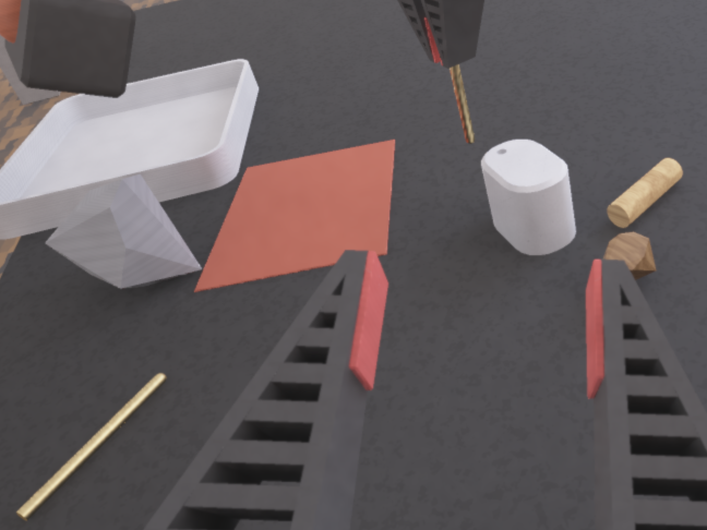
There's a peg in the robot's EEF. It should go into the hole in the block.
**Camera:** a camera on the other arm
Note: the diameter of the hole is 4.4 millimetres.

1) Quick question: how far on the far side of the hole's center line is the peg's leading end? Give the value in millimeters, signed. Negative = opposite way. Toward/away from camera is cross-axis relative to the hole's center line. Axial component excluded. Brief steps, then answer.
Leading end at [471, 143], hole at [501, 151]
Gap along the axis ≈ 0.1 mm
Pushed straight in, it lands at [471, 143]
Its miss has a component of 14.4 px to the far side
Scale that way ≈ 1.16 px/mm
Offset = 14.4 / 1.16 = 12.4 mm
=> 12.4
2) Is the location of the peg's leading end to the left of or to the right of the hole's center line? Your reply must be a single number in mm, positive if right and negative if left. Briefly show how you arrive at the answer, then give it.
Leading end at [471, 143], hole at [501, 151]
Gap along the axis ≈ 0.1 mm
Pushed straight in, it lands at [471, 143]
Its miss has a component of 28.4 px left
Scale that way ≈ 2.34 px/mm
Offset = 28.4 / 2.34 = 12.1 mm
=> -12.1
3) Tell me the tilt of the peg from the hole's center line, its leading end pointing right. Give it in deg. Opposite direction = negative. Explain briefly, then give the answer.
Leading end at [471, 143]
30 mm back along its center line: [457, 80]
If it were straight, that would be at [457, 80]
The difference has a component of 0.0 px right
At about 2.43 px/mm, that's 0.0 / 2.43 = 0.0 mm
Its upper end leans asin(0.0 / 30) = 0° that way
=> 0
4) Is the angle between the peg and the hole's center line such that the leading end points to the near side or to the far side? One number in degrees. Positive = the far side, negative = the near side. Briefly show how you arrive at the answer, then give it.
Leading end at [471, 143]
30 mm back along its center line: [457, 80]
If it were straight, that would be at [457, 80]
The difference has a component of 0.0 px to the far side
At about 0.99 px/mm, that's 0.0 / 0.99 = 0.0 mm
Its upper end leans asin(0.0 / 30) = 0° that way
=> 0
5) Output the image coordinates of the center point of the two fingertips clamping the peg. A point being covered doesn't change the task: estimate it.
[452, 58]
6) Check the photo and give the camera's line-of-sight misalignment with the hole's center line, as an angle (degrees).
60°
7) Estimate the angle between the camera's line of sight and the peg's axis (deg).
61°
